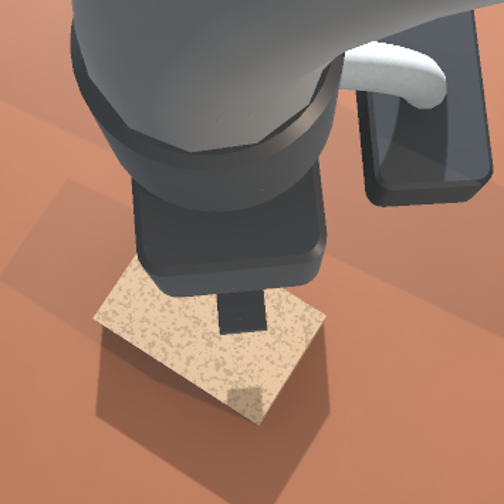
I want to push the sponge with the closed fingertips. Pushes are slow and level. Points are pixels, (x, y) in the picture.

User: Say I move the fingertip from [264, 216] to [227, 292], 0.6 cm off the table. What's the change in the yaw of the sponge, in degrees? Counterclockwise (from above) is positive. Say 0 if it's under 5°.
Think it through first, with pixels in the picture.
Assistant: In the picture, it goes mostly down.
The center of mass is at [211, 320].
The push's line passes through the center of mass.
Pushing down, through the center of mass, slides it with almost no turn.
Answer: 0
